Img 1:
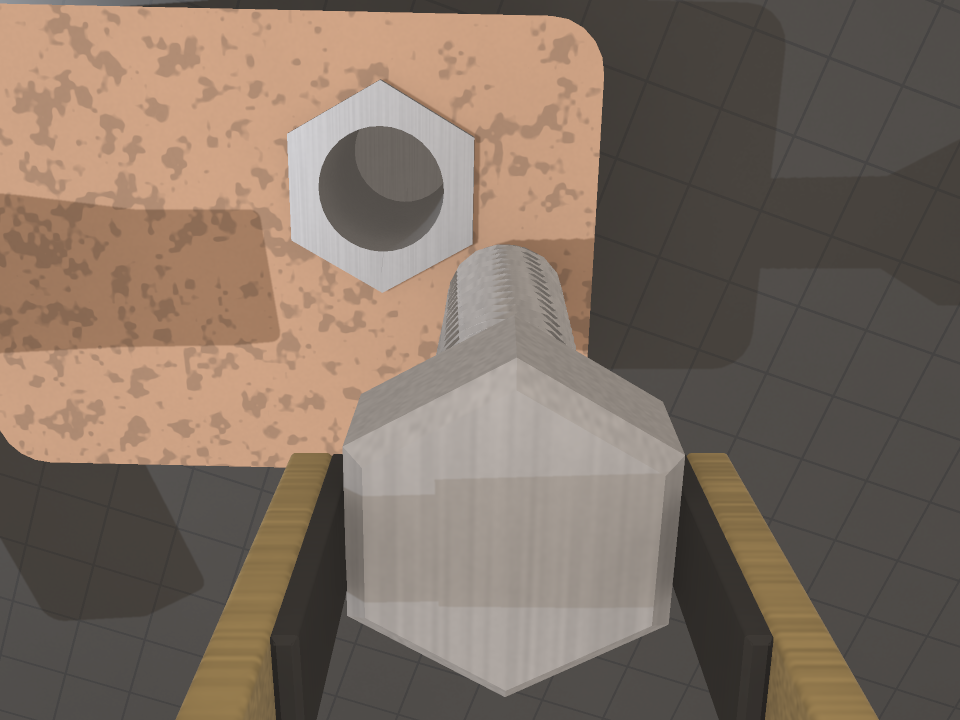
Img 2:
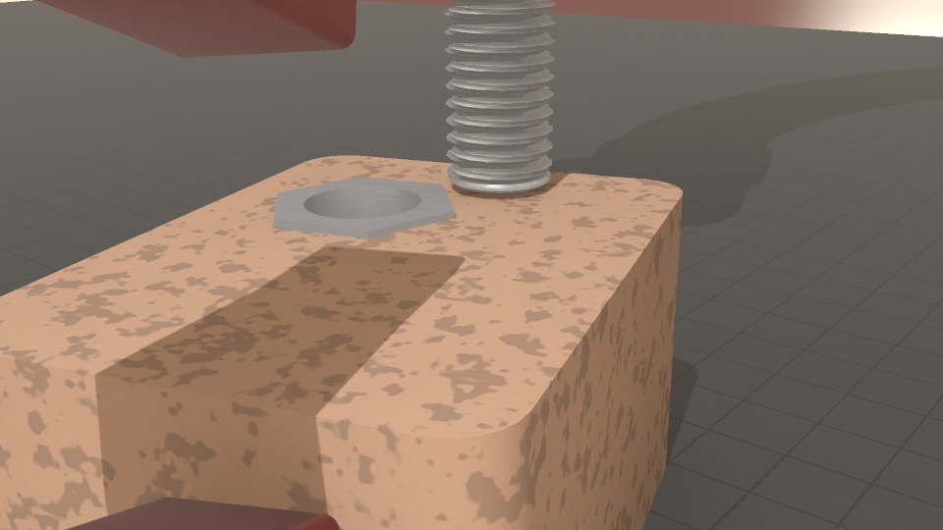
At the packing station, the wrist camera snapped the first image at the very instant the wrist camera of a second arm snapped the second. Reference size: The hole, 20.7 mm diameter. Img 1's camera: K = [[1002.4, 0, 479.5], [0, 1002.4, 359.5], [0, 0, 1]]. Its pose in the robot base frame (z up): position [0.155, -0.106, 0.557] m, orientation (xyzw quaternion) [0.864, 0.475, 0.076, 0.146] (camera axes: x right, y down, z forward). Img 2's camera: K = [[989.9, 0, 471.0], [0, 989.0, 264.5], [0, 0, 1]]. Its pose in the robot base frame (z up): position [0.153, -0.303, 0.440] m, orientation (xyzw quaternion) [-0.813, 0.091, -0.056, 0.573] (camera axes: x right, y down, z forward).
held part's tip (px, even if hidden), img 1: (504, 298)
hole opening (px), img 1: (381, 190)
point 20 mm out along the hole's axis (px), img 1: (367, 212)
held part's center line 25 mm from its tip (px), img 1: (505, 345)
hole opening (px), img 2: (362, 201)
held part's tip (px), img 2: (499, 179)
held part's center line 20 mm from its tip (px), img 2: (499, 72)
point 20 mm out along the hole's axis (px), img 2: (356, 87)
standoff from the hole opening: 0.3 mm
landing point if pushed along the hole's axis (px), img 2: (499, 181)
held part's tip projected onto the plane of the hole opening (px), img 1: (504, 298)
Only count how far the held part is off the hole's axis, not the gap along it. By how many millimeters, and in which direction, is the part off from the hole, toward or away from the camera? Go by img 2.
11.8 mm away from the camera
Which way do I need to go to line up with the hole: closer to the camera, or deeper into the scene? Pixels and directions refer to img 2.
Closer to the camera.
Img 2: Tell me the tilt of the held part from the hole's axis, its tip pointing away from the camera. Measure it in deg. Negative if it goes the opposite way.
1
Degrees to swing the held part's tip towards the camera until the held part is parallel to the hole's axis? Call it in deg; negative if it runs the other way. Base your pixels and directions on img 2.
1
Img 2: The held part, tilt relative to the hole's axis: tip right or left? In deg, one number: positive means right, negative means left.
0
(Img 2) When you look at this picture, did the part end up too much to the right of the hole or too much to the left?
right
